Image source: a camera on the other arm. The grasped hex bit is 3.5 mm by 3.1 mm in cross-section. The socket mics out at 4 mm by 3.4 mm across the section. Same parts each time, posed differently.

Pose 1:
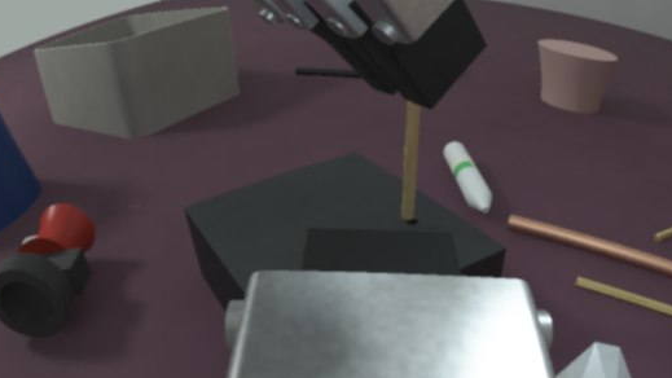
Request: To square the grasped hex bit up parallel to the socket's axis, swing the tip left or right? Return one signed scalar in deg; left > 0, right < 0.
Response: -1.2
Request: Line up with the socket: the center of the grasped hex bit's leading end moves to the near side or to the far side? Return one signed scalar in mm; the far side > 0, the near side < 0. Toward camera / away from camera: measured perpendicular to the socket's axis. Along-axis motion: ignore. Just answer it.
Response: 1.5
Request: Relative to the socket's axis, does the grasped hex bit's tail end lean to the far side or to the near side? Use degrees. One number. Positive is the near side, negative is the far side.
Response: 1.7
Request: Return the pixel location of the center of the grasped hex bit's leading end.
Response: (407, 217)
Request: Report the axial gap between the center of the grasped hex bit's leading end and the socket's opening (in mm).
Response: 2.3 mm

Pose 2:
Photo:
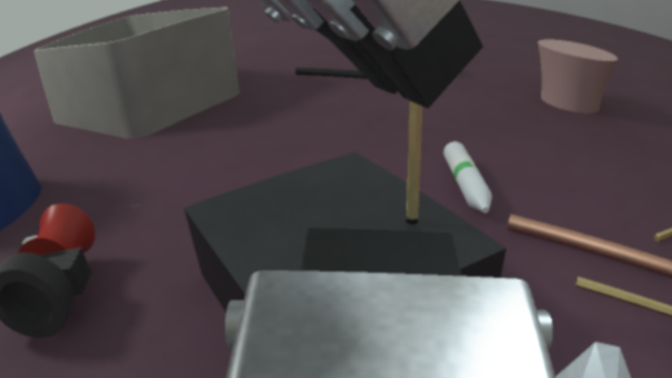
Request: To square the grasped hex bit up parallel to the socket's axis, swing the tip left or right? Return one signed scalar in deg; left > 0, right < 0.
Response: 0.0
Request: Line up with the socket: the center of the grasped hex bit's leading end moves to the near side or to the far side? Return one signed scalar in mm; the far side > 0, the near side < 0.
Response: 0.0
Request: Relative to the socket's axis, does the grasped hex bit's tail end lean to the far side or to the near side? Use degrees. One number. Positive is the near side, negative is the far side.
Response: 0.0
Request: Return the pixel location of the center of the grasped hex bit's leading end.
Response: (412, 216)
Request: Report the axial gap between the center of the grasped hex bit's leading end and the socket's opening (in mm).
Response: 1.6 mm

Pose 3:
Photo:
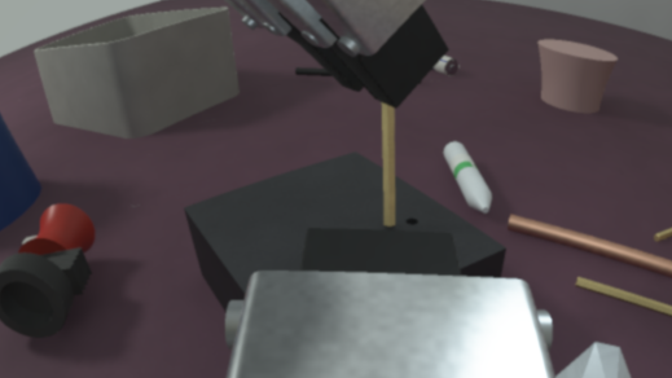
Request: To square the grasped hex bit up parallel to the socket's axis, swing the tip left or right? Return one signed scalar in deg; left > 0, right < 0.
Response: 1.6
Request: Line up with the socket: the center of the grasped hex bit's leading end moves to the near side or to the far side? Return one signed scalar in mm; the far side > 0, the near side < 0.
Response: 3.2
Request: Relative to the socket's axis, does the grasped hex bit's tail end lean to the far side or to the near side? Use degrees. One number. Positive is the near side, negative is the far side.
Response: -16.4
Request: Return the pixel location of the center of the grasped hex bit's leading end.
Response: (389, 224)
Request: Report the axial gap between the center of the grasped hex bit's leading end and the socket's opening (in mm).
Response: 0.6 mm

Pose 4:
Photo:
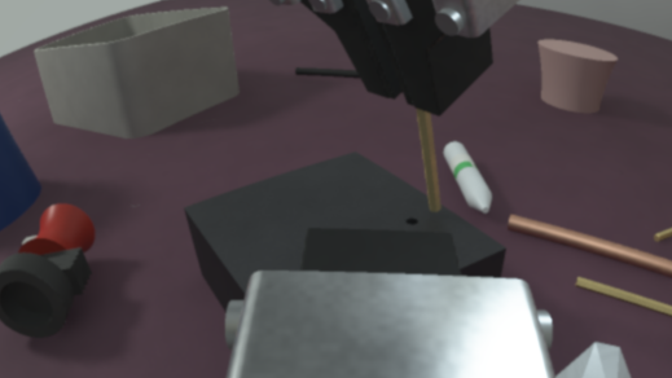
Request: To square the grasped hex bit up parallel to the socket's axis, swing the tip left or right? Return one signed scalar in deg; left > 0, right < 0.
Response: 7.5
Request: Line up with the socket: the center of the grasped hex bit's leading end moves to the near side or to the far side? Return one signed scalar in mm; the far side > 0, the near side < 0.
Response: -5.1
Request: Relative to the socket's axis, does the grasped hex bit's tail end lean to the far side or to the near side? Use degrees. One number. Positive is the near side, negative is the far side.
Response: 15.5
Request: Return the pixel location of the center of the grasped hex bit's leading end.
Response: (435, 208)
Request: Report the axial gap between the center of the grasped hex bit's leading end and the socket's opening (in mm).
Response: 1.8 mm

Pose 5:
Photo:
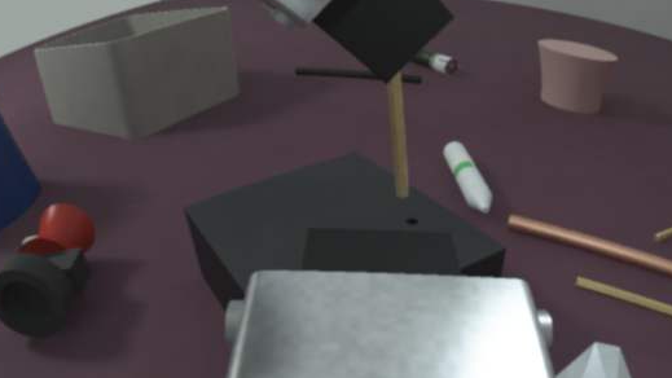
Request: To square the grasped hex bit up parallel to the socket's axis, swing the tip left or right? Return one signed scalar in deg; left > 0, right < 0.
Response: 4.3
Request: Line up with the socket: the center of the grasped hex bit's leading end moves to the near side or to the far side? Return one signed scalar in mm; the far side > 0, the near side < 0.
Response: 0.9
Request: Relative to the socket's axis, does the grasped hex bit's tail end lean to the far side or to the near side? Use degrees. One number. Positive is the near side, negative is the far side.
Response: 3.3
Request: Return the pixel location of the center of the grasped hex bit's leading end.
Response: (402, 195)
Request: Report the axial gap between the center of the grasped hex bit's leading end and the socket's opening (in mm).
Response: 9.0 mm

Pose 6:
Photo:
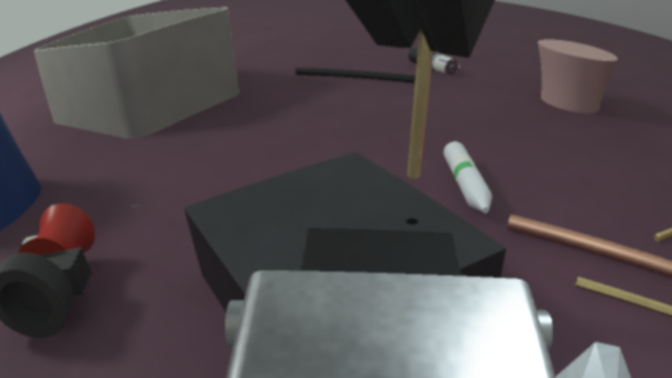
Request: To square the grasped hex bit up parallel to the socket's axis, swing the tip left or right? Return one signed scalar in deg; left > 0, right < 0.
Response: -3.4
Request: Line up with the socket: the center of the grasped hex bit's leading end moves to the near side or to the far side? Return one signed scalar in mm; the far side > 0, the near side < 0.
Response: 0.0
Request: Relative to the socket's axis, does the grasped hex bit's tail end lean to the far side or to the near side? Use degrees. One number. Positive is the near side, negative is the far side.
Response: 3.8
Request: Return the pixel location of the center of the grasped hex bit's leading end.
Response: (413, 176)
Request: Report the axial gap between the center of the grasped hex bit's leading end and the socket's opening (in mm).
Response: 14.6 mm
